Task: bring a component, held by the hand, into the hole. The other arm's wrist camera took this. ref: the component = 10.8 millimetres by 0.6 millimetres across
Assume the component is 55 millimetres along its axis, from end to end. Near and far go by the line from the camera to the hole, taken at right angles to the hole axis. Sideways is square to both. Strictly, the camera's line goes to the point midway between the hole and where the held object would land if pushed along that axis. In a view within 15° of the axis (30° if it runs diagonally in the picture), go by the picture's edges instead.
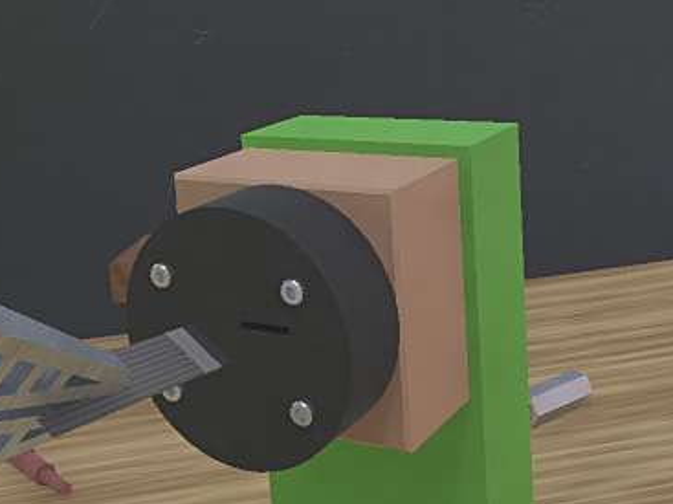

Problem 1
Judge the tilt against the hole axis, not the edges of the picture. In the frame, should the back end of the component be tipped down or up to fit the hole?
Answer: down

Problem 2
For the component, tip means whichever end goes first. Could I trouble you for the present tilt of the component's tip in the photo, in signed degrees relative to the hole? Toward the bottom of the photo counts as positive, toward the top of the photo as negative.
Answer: +5°

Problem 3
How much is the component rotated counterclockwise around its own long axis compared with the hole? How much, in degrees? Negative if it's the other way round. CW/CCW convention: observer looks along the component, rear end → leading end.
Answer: -37

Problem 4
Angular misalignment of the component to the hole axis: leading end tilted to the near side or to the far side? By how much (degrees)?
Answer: far side, 13°

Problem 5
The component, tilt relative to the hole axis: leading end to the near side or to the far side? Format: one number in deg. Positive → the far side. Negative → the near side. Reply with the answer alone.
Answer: 13

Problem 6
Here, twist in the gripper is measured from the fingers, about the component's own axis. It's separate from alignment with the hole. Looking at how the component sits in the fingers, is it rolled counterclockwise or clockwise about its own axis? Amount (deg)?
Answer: clockwise, 1°

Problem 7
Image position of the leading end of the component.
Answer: [210, 343]

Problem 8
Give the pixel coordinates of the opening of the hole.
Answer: [263, 328]

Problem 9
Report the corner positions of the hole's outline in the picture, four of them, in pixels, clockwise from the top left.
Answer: [240, 321], [287, 328], [288, 335], [240, 328]

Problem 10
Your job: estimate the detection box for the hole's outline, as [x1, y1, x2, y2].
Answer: [240, 321, 288, 335]

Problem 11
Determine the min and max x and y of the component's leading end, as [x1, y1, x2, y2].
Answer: [190, 323, 231, 364]

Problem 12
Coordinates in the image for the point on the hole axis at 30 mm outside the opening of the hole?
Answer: [169, 384]

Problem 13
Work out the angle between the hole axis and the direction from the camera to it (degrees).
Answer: 41°

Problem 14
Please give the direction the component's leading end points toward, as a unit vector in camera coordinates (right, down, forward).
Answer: [0.34, 0.02, 0.94]

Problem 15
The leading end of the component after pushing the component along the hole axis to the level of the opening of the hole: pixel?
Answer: [258, 316]

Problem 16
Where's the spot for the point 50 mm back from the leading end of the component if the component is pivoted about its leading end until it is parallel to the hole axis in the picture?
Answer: [12, 457]
